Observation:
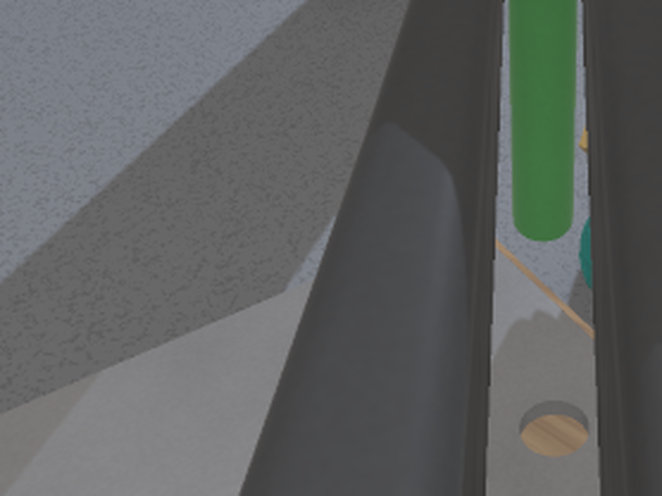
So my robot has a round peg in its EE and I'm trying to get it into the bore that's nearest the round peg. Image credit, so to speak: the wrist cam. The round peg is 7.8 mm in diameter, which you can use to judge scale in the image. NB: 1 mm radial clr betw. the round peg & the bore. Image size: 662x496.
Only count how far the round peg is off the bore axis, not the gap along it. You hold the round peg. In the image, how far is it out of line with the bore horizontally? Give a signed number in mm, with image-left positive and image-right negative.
+1 mm
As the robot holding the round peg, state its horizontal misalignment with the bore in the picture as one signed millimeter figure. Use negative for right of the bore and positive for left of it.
+1 mm
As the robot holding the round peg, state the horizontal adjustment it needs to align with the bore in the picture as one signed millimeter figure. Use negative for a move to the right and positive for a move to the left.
-1 mm
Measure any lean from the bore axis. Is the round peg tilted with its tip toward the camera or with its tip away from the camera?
It's tilted 13.8° with its tip away from the camera.
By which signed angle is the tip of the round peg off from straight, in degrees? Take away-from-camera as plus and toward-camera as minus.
+13.8°
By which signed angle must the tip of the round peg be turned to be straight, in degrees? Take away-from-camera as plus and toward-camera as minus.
-13.8°
